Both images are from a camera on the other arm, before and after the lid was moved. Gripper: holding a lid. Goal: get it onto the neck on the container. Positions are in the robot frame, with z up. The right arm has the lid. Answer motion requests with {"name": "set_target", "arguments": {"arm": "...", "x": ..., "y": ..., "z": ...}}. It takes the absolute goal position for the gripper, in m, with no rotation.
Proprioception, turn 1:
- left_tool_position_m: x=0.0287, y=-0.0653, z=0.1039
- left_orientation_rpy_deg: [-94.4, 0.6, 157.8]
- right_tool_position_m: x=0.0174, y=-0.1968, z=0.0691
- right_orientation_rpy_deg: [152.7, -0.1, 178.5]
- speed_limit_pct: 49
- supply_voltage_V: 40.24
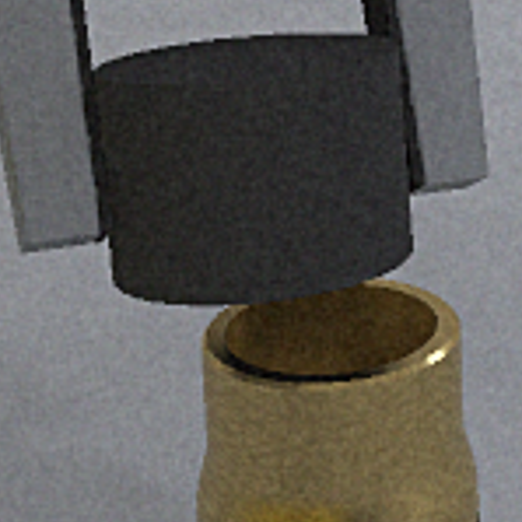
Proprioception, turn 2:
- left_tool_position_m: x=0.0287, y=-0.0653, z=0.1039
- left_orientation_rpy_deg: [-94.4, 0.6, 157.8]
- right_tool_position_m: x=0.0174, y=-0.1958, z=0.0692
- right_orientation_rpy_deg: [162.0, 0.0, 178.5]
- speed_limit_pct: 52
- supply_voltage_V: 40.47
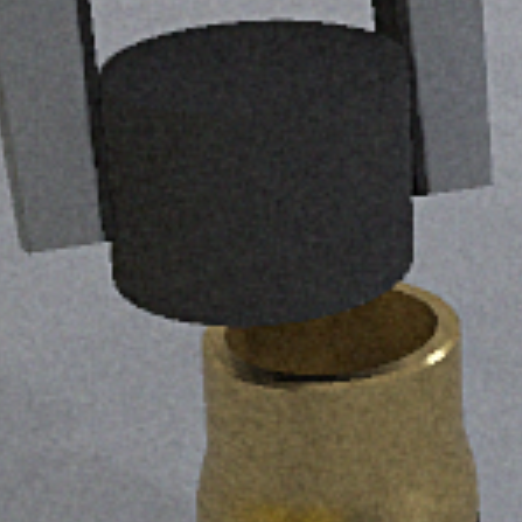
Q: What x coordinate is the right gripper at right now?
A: 0.0174 m
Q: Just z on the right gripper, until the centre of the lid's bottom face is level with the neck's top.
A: {"name": "set_target", "arguments": {"arm": "right", "x": 0.0174, "y": -0.1958, "z": 0.0592}}
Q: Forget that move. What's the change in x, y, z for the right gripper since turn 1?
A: x=0.0000, y=0.0010, z=0.0001
